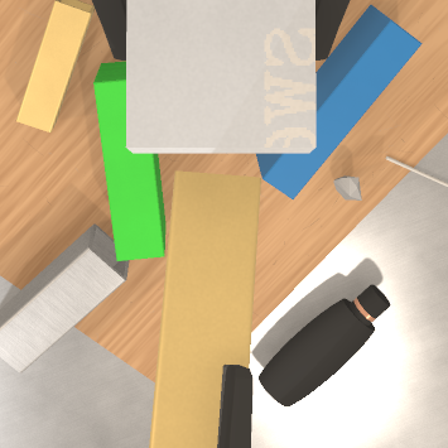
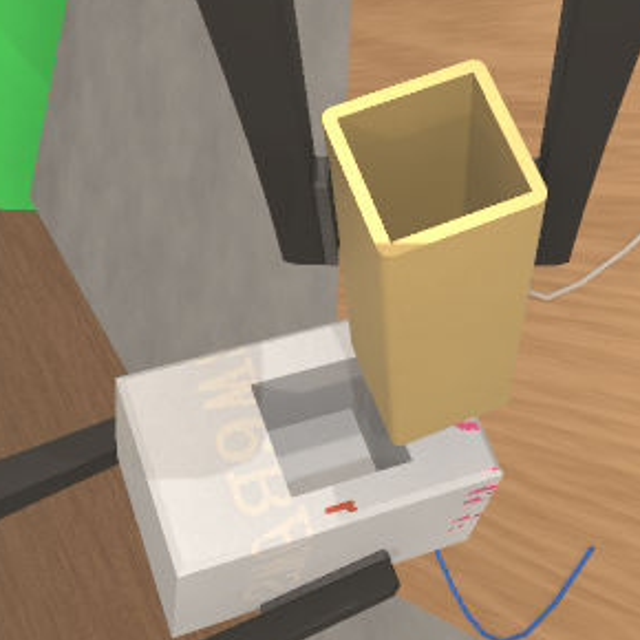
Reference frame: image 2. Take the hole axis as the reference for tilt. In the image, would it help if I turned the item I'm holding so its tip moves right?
No

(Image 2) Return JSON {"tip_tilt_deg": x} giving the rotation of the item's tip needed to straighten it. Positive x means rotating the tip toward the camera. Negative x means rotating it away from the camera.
{"tip_tilt_deg": 11}

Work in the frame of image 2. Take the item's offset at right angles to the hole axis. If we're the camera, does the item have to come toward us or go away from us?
toward us

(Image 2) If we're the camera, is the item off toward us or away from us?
away from us

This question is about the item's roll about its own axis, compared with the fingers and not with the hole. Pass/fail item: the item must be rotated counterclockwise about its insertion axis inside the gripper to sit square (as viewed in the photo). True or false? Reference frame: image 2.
False

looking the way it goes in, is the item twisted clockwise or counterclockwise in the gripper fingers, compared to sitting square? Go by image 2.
counterclockwise

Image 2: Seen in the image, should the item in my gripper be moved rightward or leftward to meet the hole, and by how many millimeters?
Leftward, 12.3 mm
